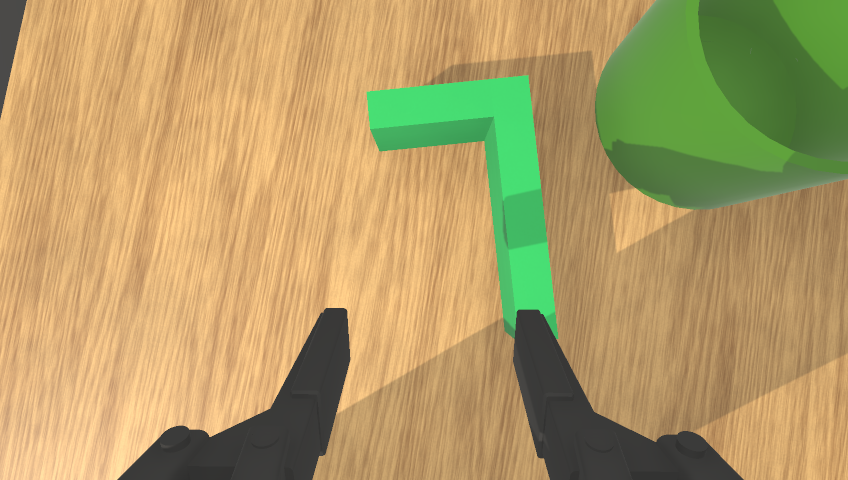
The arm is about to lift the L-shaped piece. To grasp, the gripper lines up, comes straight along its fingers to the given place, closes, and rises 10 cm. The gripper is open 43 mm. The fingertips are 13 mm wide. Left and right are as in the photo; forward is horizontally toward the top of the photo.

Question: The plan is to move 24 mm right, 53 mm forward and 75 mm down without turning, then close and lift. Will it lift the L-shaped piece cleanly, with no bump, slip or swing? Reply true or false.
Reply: true

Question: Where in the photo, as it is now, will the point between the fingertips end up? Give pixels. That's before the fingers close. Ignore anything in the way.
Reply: (488, 184)
